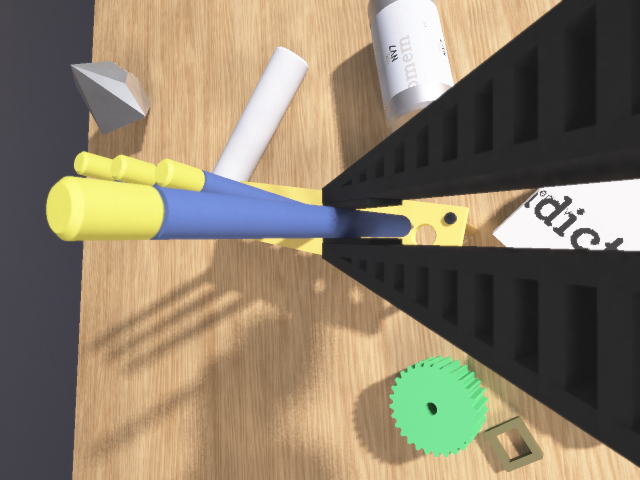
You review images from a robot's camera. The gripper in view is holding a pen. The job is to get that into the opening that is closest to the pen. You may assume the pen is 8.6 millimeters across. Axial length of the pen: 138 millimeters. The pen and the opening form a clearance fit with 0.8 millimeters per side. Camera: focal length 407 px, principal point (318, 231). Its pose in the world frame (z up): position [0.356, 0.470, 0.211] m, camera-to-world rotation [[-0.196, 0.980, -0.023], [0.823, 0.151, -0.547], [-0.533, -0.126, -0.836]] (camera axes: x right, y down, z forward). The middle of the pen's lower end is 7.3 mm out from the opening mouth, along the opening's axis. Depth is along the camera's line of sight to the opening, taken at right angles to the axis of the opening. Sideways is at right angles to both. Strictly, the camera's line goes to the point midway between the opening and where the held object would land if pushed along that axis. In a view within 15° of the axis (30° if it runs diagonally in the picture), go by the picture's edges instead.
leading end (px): (413, 226)
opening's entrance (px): (423, 235)
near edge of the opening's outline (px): (434, 240)
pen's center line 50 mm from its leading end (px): (359, 223)
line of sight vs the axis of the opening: 19°
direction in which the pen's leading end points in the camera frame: [0.53, 0.01, 0.85]
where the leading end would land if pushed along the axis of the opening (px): (419, 229)
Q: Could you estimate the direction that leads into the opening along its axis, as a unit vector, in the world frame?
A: [0.00, 0.00, -1.00]
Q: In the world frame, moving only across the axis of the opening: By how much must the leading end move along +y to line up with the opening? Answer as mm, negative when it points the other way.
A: 2.5
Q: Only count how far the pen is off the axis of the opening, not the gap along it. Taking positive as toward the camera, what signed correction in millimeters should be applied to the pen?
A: +3.0 mm
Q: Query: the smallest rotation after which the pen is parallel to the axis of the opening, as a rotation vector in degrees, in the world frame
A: [1, -7, 0]
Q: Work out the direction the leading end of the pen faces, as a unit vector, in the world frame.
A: [-0.12, -0.02, -0.99]
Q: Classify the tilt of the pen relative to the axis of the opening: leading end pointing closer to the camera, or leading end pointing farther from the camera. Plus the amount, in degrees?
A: farther, 3°
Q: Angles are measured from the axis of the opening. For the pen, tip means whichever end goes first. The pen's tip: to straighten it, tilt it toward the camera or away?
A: Toward, by 3°.
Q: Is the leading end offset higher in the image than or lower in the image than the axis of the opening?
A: higher
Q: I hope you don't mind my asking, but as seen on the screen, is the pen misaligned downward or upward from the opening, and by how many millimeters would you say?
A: Upward, 2.0 mm
